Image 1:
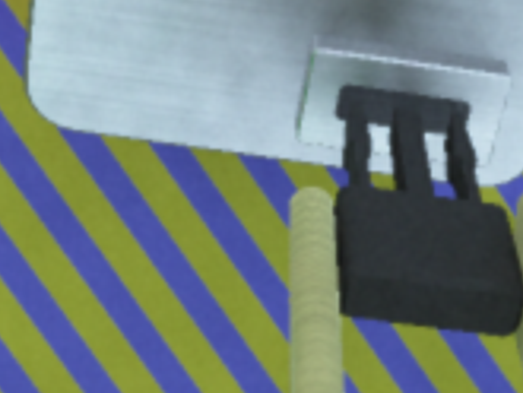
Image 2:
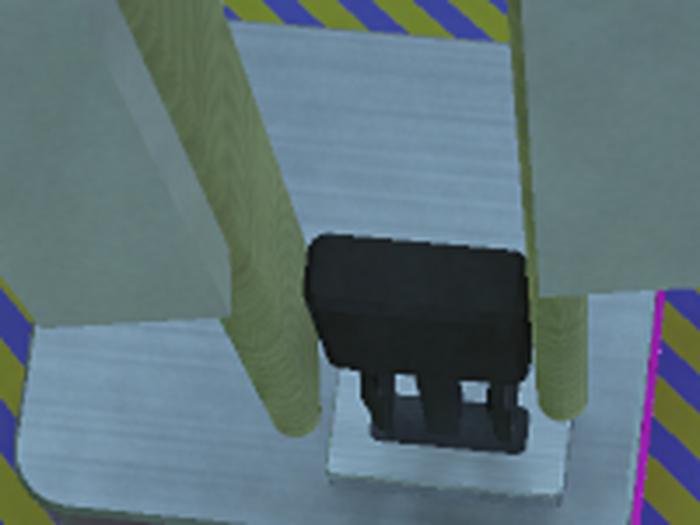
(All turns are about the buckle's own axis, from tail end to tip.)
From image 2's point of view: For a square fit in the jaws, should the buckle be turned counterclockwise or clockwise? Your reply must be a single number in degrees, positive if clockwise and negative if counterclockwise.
-9

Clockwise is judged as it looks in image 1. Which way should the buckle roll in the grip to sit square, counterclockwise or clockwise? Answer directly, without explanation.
Counterclockwise
